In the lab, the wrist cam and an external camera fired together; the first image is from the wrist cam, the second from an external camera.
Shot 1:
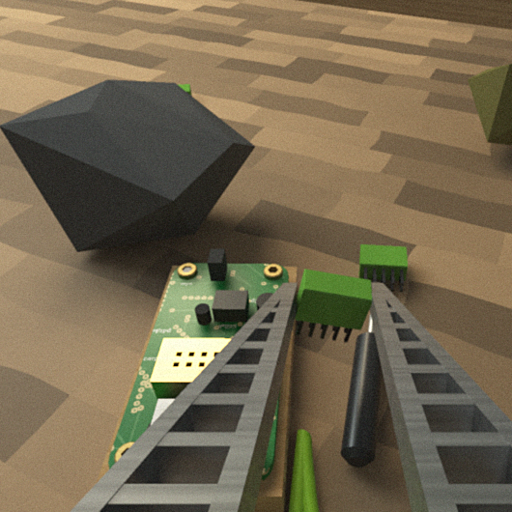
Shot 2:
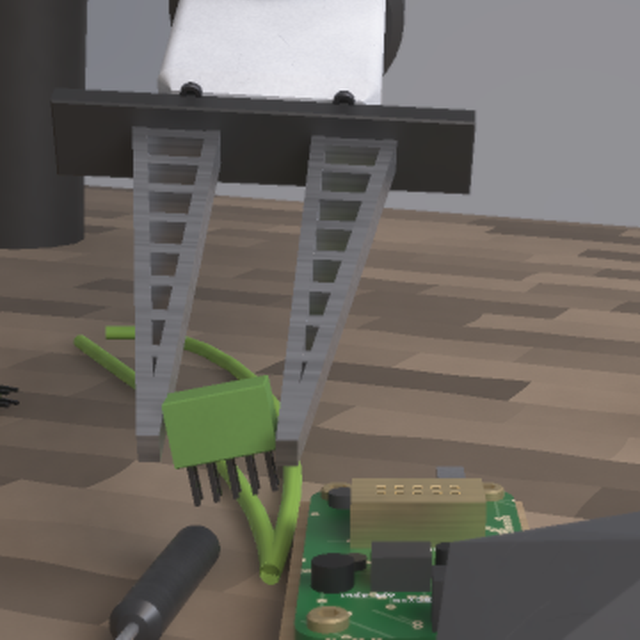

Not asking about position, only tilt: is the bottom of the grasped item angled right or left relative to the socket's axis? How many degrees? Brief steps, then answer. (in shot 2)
Bottom at [237, 495]
20 mm back along its center line: [215, 390]
If it were straight, that would be at [238, 388]
The difference has a component of 23.1 px left
At about 5.64 px/mm, that's 23.1 / 5.64 = 4.1 mm
Its top leans asin(4.1 / 20) = 12° that way, so its bottom points right
Answer: Right, 12°
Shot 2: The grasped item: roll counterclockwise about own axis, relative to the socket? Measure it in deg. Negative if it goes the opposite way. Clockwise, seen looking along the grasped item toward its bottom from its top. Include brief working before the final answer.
Across its bottom, its midline runs from [196, 503] to [278, 487]
Matched to the socket, that would run from [196, 503] to [278, 486]
So it's rolled about 1° clockwise
Answer: -1
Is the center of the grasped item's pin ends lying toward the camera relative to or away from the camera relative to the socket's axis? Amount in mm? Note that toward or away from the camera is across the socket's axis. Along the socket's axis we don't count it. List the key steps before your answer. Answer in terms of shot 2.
Shot 2: bottom at [237, 495], socket at [417, 489]
Shot 1: bottom at [322, 332], socket at [202, 359]
Let g be the gap along the axis, d the offset away from shot 2's camera, and s the offset to the right in shot 2
s ≈ -33.2 mm
In shot 2 it looks -1.2 mm out along the axis: 0.95 g + 0.3 d + 0.02 s = -1.2
In shot 1 it looks -2.1 mm out along the axis: 0.63 g - 0.73 d + 0.27 s = -2.1
Solving: g = 1.9 mm, d = -7.8 mm
Answer: Toward, 7.8 mm
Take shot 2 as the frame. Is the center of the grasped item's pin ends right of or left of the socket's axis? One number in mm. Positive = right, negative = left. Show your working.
Bottom at [237, 495], socket at [417, 489]
Gap along the axis ≈ 1.7 mm
Pushed straight in, it lands at [237, 503]
Its miss has a component of 180.1 px left
Scale that way ≈ 5.42 px/mm
Offset = 180.1 / 5.42 = 33.2 mm
Answer: -33.2
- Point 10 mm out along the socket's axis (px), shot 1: [197, 336]
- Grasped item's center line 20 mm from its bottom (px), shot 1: [338, 284]
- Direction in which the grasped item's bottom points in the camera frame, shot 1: [-0.23, 0.73, 0.64]
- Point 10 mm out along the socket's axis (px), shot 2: [419, 438]
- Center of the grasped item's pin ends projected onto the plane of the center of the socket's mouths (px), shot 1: [322, 336]
